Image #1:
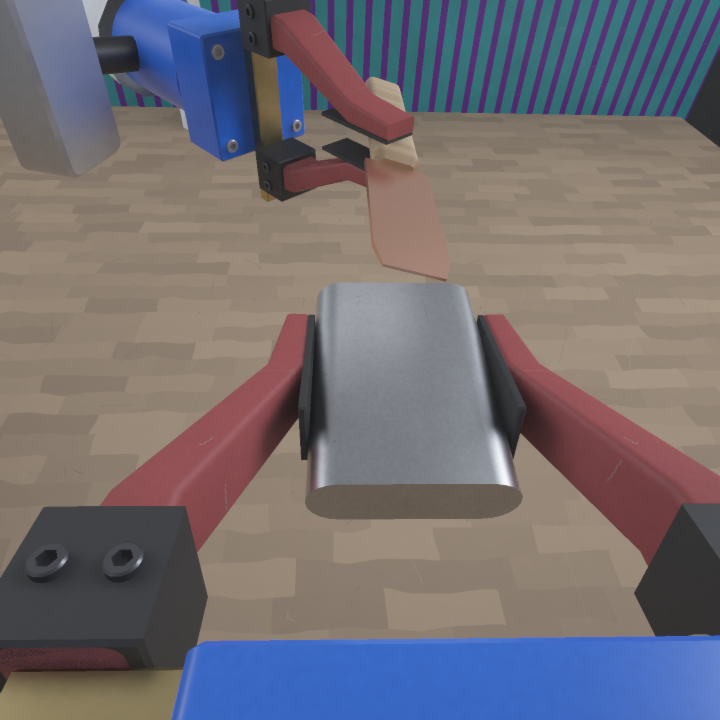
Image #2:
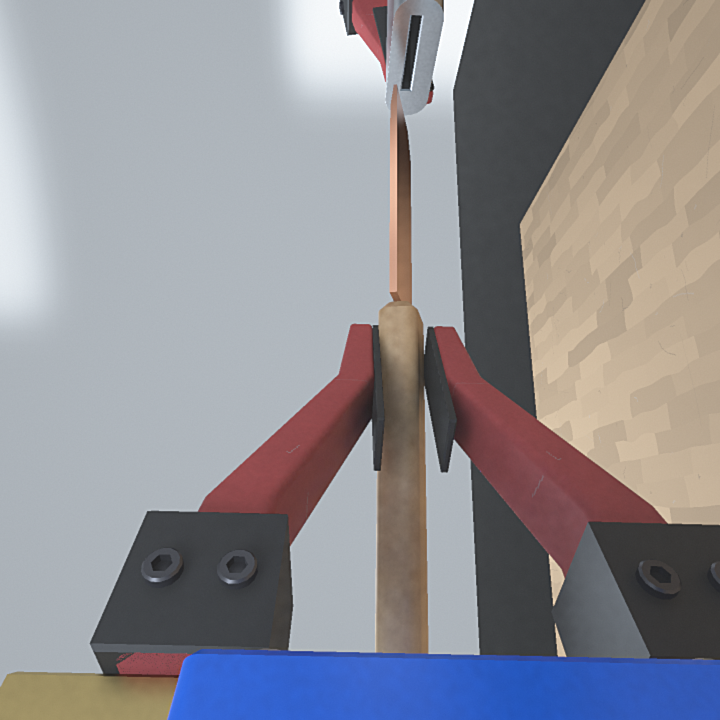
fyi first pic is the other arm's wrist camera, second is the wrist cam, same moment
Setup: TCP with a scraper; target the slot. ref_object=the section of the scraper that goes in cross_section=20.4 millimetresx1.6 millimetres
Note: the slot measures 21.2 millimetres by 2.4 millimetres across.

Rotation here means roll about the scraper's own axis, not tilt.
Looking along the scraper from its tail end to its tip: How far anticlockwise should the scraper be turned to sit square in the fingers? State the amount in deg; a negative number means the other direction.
-16
